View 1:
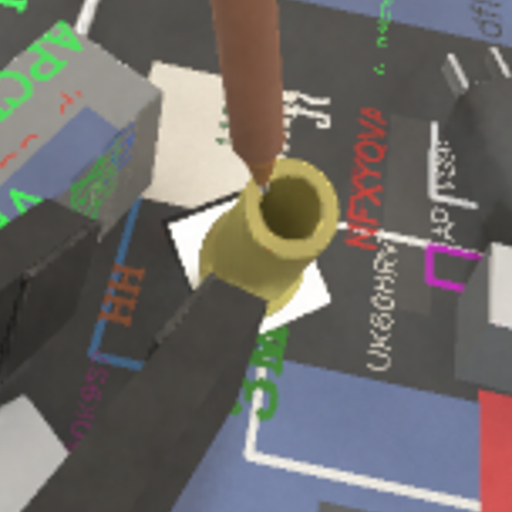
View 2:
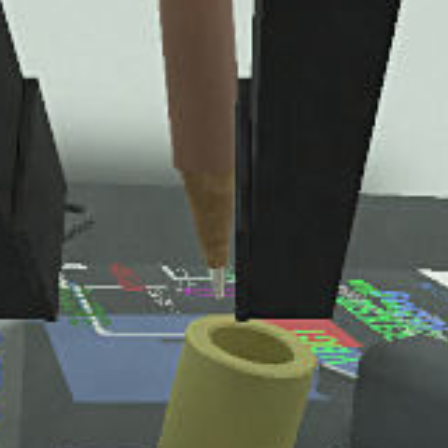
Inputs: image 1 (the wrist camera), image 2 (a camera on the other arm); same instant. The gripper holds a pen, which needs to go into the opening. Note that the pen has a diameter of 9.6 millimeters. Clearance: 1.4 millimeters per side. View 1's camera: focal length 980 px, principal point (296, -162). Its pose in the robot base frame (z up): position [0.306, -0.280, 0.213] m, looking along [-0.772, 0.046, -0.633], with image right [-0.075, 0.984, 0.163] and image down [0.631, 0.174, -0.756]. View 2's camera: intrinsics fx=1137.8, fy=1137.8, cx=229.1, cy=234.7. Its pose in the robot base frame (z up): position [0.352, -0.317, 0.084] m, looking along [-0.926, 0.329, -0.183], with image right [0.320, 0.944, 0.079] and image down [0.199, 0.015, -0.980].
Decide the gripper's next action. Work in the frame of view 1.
Tilt the pen's rear end 16° right and 7° down in the image, pivoting on its leading end. Shift the pen 7 mm right. Then push it straight in.

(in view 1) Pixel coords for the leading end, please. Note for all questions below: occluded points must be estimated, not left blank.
(263, 192)

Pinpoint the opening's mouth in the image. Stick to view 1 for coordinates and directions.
(291, 206)

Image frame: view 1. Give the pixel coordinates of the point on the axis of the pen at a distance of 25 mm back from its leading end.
(256, 121)

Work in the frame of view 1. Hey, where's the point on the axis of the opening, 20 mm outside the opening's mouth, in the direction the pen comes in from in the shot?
(319, 169)

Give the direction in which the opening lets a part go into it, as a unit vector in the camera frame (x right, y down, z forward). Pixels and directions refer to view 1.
[-0.25, 0.61, 0.75]

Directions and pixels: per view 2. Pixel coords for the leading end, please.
(219, 297)

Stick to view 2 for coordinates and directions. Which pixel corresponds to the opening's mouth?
(252, 342)

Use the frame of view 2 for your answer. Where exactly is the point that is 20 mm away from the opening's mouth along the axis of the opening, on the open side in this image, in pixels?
(287, 212)

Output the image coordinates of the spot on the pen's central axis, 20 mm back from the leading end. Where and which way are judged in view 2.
(208, 157)

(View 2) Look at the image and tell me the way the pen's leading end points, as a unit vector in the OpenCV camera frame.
[0.07, 0.95, 0.31]

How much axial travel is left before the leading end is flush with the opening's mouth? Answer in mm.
7 mm

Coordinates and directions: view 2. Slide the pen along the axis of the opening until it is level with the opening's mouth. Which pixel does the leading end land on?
(208, 341)

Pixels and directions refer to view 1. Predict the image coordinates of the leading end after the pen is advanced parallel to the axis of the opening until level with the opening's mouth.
(255, 204)
